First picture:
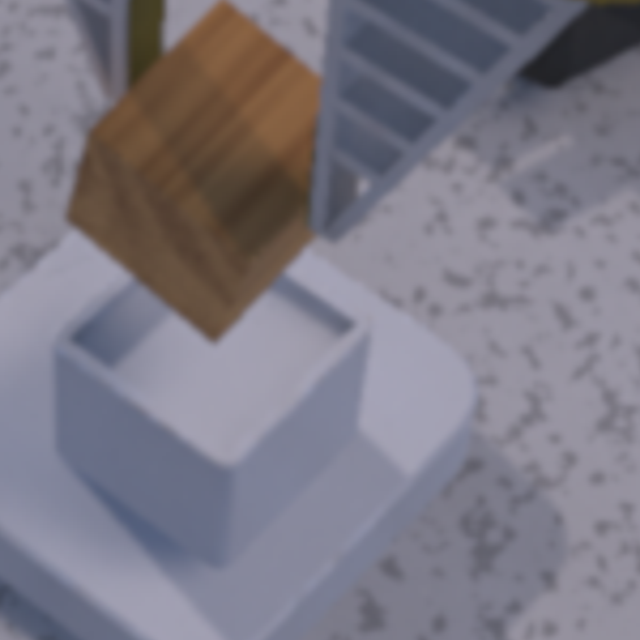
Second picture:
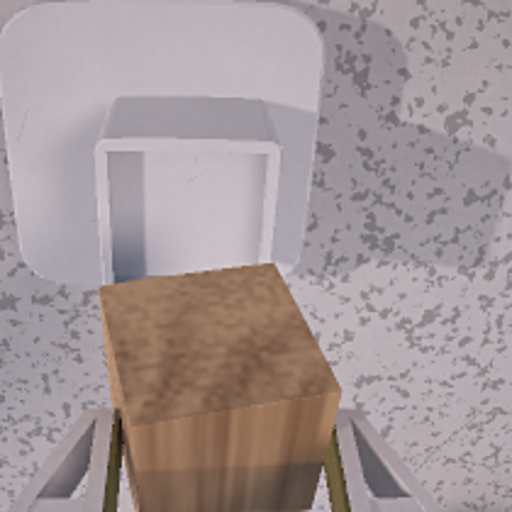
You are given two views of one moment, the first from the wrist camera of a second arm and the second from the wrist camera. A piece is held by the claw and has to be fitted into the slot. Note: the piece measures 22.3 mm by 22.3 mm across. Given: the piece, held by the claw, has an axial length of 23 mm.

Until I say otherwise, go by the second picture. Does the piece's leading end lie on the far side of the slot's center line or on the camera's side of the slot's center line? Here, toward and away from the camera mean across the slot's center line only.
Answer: Far side
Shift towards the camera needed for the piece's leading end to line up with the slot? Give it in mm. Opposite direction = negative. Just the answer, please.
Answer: 3.9
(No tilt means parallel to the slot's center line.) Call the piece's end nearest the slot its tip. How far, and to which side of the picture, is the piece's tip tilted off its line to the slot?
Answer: 14° to the left
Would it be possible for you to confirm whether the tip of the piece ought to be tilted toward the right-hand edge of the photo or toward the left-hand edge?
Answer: It ought to be tilted toward the right-hand edge.
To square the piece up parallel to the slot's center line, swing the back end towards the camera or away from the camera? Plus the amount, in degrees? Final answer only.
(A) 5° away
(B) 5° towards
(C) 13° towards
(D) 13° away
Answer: B
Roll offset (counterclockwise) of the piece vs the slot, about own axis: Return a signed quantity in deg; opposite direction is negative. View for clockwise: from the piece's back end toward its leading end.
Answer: 1
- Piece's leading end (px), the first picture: (202, 216)
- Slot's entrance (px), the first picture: (213, 330)
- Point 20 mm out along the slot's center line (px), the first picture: (219, 231)
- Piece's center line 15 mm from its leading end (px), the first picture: (223, 160)
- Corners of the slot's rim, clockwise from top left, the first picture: (67, 338), (200, 215), (357, 323), (226, 453)
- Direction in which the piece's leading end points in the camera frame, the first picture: [-0.16, 0.35, 0.92]
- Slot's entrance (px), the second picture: (187, 222)
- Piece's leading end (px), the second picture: (187, 339)
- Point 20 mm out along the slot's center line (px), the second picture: (185, 286)
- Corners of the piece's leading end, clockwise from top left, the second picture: (98, 286), (273, 262), (260, 383), (112, 408)
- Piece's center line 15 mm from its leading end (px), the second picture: (216, 421)
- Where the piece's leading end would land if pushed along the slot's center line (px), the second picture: (189, 242)
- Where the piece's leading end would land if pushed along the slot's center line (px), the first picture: (194, 352)
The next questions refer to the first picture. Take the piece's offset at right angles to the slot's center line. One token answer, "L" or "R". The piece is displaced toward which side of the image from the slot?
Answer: L
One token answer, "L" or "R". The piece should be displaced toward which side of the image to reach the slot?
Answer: R
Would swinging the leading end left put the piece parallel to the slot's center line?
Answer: No
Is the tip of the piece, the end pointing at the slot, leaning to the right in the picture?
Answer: No
